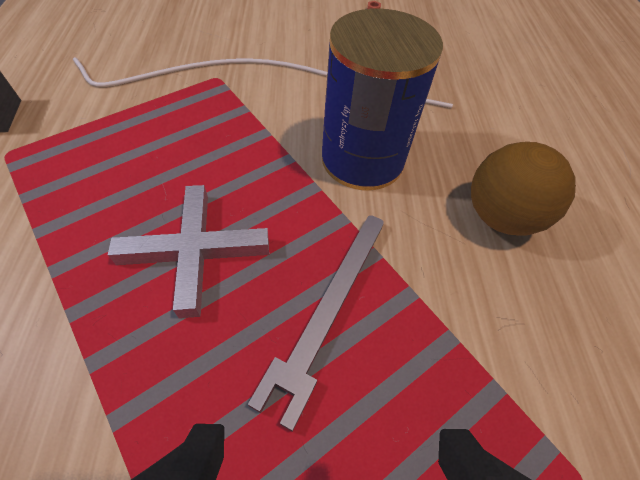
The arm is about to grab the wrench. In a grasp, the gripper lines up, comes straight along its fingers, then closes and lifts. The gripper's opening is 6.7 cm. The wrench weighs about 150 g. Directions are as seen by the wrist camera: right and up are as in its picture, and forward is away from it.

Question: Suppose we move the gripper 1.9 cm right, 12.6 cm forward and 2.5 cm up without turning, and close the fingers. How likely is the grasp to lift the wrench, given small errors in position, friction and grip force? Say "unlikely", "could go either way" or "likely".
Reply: unlikely
